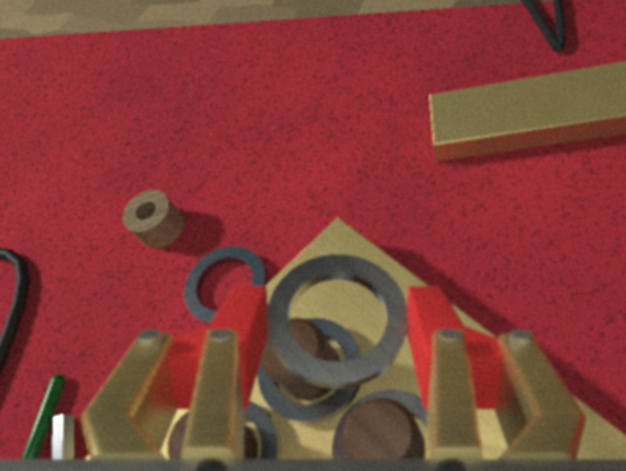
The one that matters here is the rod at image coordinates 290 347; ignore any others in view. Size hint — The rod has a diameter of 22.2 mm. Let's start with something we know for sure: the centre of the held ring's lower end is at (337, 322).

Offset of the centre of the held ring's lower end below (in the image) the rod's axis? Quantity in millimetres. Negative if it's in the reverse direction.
2.2
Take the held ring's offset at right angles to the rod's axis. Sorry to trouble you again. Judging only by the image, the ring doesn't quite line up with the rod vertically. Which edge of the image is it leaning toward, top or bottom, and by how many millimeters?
Bottom, 2.2 mm
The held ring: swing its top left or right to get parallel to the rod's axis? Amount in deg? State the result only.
Left, 13 degrees
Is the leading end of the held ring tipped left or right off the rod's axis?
Left
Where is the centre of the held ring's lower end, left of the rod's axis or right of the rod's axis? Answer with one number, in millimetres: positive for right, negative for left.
20.4
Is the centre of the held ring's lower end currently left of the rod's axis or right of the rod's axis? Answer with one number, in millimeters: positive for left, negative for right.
-20.4
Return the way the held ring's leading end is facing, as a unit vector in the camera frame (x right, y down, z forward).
[0.00, 0.43, 0.90]
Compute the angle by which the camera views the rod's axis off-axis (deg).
28 degrees
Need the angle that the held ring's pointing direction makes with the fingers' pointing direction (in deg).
51 degrees
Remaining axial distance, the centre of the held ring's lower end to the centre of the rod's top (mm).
20.1 mm
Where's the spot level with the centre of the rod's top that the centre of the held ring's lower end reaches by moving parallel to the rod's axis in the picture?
(353, 348)
